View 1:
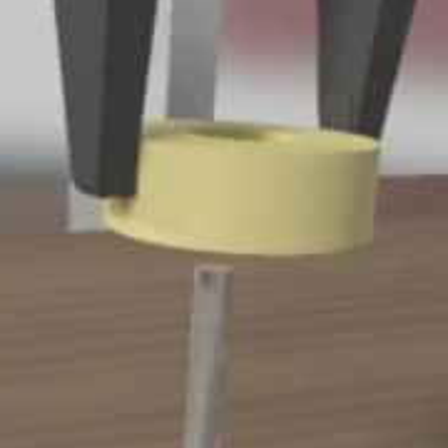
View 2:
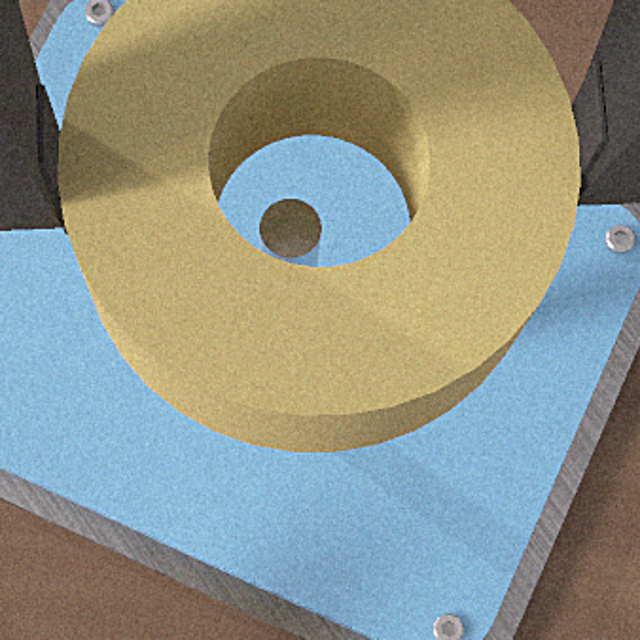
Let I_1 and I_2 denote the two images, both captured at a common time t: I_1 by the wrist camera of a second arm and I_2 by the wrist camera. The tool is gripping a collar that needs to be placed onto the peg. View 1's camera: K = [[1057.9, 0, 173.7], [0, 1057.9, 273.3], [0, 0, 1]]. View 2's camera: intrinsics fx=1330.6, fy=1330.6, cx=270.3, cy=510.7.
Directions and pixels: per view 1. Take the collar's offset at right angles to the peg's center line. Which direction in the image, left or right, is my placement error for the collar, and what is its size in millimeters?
Right, 3.2 mm

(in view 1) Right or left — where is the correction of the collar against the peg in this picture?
Left

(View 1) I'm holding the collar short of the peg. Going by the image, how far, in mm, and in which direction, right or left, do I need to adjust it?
3.2 mm, left

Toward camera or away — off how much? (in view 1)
1.0 mm toward the camera.
